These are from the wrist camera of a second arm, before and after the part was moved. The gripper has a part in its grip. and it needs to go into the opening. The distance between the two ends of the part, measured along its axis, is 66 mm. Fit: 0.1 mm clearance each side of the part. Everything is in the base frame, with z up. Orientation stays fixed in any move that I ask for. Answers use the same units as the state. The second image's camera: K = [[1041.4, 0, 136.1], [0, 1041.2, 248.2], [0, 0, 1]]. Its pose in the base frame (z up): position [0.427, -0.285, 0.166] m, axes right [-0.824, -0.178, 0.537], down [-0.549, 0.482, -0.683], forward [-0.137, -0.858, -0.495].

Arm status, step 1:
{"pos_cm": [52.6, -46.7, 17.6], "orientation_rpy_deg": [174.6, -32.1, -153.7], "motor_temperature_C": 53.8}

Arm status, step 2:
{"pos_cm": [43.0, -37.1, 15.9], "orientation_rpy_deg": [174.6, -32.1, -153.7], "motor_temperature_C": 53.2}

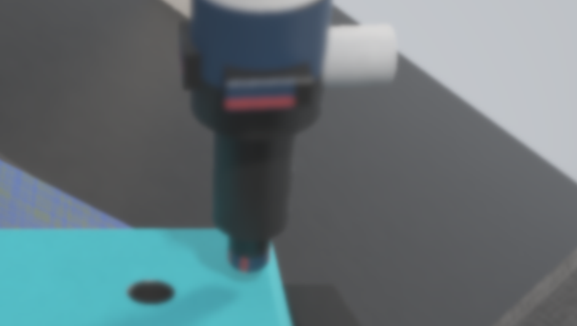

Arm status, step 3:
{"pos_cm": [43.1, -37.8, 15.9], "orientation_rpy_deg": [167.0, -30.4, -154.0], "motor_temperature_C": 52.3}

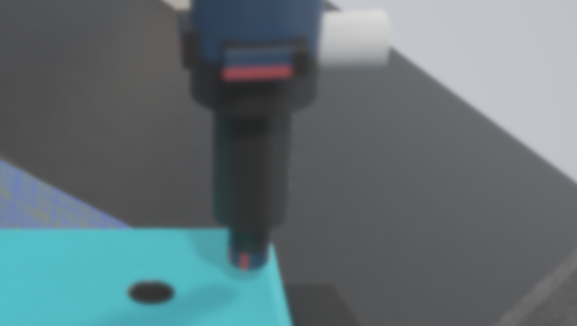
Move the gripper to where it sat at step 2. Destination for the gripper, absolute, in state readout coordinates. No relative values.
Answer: [43.0, -37.1, 15.9]

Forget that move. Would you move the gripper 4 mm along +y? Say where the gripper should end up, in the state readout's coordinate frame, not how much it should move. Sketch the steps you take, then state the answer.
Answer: Now at [43.1, -37.8, 15.9]
Move by [0.0, 0.4, 0.0]
x: 43.1 + 0.0 = 43.1
y: -37.8 + 0.4 = -37.4
z: 15.9 + 0.0 = 15.9
Final answer: [43.1, -37.4, 15.9]

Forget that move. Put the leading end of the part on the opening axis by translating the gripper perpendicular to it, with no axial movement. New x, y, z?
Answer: [43.9, -37.4, 15.4]

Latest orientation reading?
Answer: [167.0, -30.4, -154.0]
